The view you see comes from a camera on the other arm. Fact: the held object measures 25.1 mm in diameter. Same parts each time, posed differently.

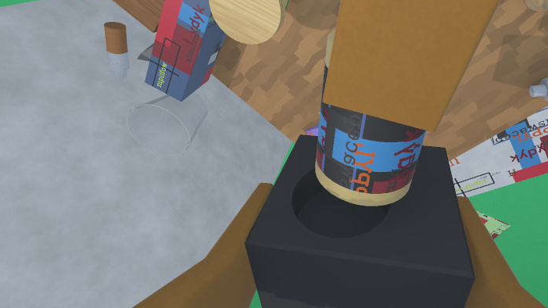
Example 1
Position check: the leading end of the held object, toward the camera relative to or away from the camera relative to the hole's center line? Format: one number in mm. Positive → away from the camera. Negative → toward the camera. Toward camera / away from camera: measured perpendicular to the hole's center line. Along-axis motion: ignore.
2.6
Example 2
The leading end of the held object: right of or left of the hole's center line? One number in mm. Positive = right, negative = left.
5.4

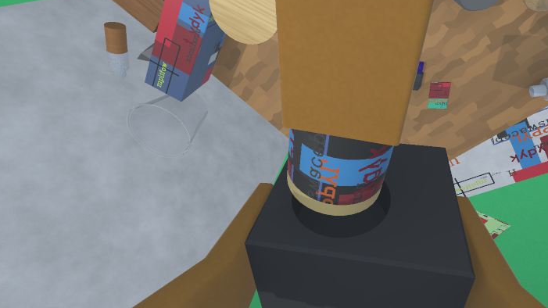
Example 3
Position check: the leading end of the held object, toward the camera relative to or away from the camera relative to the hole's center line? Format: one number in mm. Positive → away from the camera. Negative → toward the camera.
3.0
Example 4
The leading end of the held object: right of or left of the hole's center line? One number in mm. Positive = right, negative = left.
-1.9

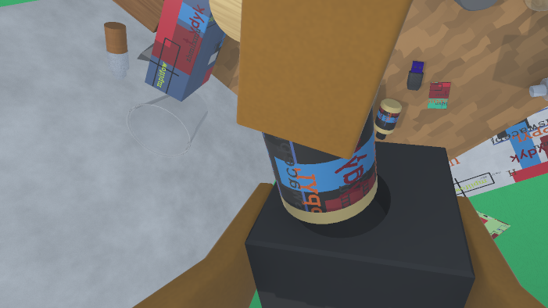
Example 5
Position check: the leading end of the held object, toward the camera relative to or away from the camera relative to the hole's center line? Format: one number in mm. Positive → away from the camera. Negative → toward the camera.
0.6
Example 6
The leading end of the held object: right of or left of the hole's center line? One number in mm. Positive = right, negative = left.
-2.9

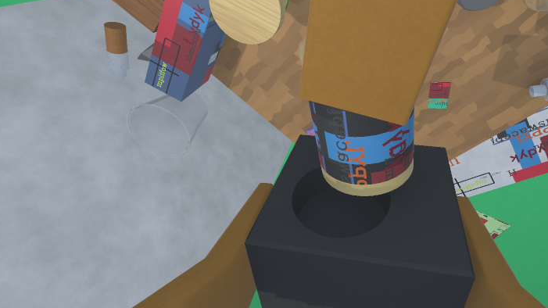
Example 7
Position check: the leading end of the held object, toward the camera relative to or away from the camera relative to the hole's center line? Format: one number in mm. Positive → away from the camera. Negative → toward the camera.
6.9
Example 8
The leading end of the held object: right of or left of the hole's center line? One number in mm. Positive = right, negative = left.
7.0

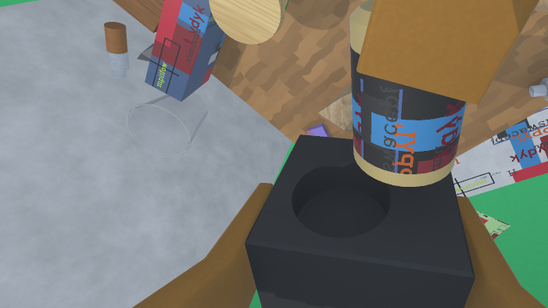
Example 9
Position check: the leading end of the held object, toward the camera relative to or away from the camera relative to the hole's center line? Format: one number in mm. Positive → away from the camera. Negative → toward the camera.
5.2
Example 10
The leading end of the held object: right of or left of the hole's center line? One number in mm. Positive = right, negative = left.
15.3

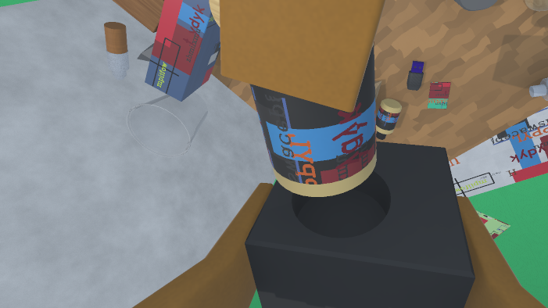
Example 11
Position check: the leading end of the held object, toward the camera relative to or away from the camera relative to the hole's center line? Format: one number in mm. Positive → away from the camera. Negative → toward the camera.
0.4
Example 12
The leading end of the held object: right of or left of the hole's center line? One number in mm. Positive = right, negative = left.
-3.7

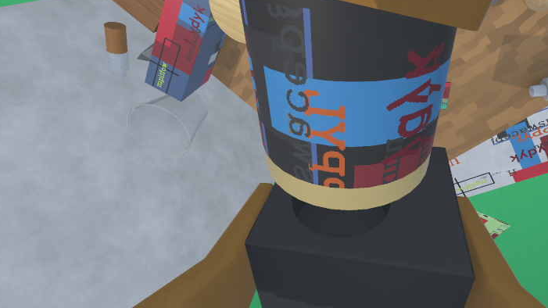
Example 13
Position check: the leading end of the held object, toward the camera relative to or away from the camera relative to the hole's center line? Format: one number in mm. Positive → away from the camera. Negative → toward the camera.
-18.3
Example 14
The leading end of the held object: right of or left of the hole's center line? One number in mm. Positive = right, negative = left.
1.2
